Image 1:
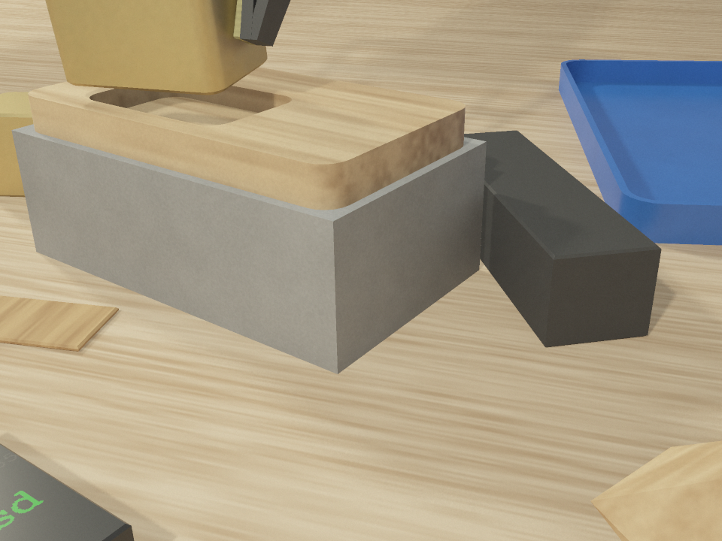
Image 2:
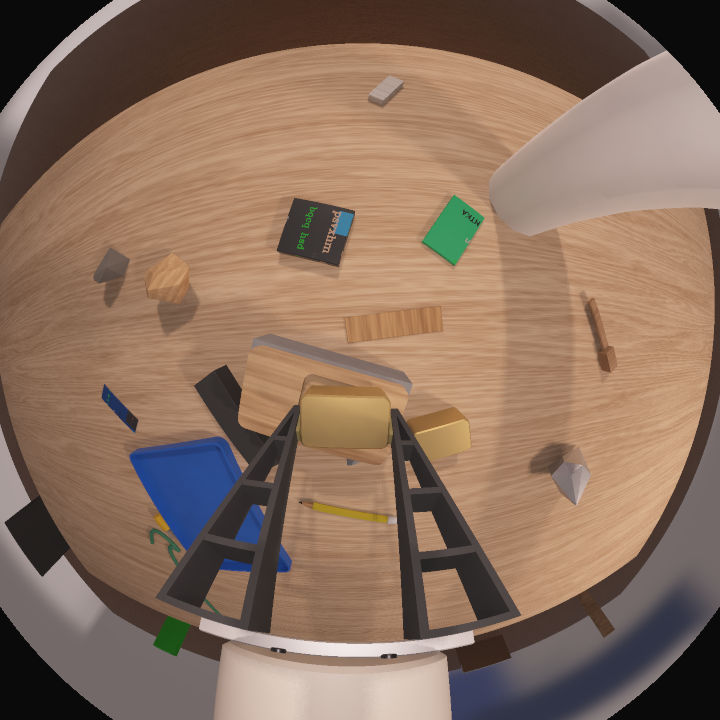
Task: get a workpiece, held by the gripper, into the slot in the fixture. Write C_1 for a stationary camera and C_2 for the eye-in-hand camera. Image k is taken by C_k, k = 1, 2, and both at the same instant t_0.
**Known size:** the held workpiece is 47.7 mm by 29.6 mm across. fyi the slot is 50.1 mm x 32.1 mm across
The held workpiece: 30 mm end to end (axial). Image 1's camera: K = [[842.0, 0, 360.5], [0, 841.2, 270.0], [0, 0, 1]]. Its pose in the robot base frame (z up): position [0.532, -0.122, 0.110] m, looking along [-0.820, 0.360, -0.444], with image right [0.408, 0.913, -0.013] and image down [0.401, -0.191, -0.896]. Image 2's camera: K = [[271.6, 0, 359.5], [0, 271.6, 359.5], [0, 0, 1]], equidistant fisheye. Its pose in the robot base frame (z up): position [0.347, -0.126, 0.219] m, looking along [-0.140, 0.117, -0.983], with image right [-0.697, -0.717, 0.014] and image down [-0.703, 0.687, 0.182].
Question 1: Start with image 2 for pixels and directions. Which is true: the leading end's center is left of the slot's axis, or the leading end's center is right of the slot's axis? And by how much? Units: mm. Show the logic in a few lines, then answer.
Leading end at [345, 409], slot at [337, 405]
Gap along the axis ≈ 6.5 mm
Pushed straight in, it lands at [345, 405]
Its miss has a component of 8.6 px right
Scale that way ≈ 1.54 px/mm
Offset = 8.6 / 1.54 = 5.6 mm
=> 5.6 mm right

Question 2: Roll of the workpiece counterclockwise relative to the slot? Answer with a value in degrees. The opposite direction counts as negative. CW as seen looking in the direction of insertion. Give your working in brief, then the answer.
Across its leading end, its midline runs from [309, 407] to [381, 409]
Matched to the slot, that would run from [310, 399] to [380, 418]
So it's rolled about 14° counterclockwise
=> 14

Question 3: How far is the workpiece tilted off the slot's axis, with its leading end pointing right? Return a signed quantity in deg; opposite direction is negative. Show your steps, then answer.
Leading end at [345, 409]
20 mm back along its center line: [345, 418]
If it were straight, that would be at [344, 421]
The difference has a component of 0.4 px right
At about 1.8 px/mm, that's 0.4 / 1.8 = 0.2 mm
Its back end leans asin(0.2 / 20) = 1° that way, so its leading end points left
=> -1

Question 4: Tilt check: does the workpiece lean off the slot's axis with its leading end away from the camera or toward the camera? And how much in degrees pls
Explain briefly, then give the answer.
If it were straight, the workpiece would be seen about 21° from end-on
It's seen about 15° from end-on
Its back end leans 21 - 15 = 6° toward the camera, so its leading end points away from the camera
=> 6 degrees away
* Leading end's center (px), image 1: [168, 72]
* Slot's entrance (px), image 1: [189, 98]
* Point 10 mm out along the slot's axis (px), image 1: [185, 60]
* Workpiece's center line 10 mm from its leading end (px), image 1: [161, 34]
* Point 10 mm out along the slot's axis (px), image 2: [336, 410]
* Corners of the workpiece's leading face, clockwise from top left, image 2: [309, 386], [382, 388], [380, 430], [309, 428]
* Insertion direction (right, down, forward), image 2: [-0.01, -0.18, 0.98]
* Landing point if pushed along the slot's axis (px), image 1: [171, 96]

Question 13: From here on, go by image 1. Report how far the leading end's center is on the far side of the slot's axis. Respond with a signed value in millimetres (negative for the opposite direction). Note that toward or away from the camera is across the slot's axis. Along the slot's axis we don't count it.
3.1
